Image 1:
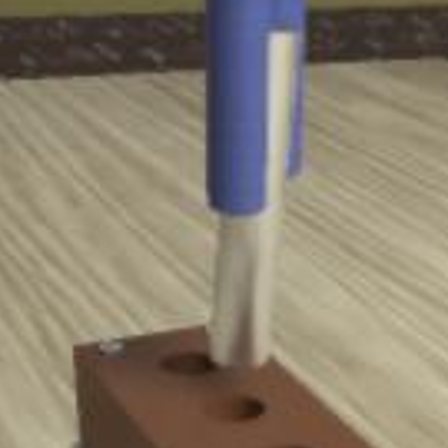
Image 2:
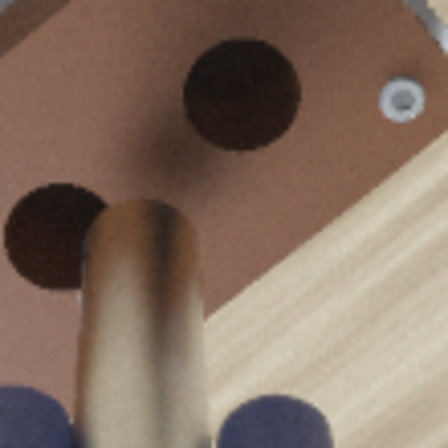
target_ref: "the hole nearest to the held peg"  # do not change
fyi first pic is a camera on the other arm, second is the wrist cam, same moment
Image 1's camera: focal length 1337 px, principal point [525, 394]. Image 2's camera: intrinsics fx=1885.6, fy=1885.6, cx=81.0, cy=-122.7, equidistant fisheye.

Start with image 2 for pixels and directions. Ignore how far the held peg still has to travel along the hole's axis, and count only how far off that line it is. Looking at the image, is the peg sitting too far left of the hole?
No
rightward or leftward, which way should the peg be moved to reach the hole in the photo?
leftward
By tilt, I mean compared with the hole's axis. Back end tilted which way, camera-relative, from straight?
Away from the camera.
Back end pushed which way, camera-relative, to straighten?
Toward the camera.
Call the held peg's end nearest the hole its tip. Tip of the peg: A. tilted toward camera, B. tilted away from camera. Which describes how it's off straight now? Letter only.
A
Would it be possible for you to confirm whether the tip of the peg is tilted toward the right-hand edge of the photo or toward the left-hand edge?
It is tilted toward the right-hand edge.
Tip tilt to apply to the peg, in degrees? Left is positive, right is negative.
+2°
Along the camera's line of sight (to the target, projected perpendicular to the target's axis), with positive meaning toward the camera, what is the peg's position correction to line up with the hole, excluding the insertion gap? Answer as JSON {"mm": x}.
{"mm": -1.3}
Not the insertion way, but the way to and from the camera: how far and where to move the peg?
1.3 mm farther from the camera
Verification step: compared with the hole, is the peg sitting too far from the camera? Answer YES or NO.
NO
